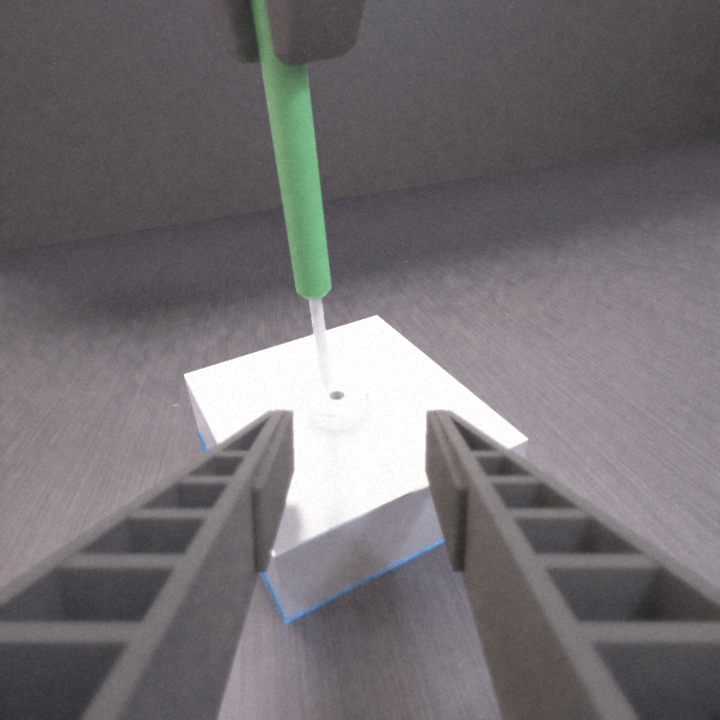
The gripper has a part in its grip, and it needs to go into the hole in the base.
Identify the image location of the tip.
x=327, y=393

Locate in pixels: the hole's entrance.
x=336, y=395

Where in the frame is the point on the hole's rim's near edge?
x=337, y=400

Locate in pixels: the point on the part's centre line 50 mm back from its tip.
x=294, y=146

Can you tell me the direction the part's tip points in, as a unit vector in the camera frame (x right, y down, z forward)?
[0.07, 0.80, 0.59]

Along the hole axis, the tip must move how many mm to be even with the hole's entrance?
3 mm

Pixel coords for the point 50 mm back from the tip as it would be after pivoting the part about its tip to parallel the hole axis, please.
x=305, y=142

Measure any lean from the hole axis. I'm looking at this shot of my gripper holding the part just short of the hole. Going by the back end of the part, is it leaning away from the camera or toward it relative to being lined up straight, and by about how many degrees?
Toward the camera, 2°

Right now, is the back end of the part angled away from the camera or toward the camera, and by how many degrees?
Toward the camera, 2 degrees

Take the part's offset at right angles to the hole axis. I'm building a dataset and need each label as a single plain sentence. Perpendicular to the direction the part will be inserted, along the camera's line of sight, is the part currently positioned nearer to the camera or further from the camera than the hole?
It is positioned nearer to the camera.

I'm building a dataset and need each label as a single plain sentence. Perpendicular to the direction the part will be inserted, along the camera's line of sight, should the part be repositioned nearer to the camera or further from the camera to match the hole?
It should be repositioned further from the camera.

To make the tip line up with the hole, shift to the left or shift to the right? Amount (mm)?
right, 2 mm

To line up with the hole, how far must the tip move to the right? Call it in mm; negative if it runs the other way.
2

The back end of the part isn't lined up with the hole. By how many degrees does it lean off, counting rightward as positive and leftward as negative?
-2°
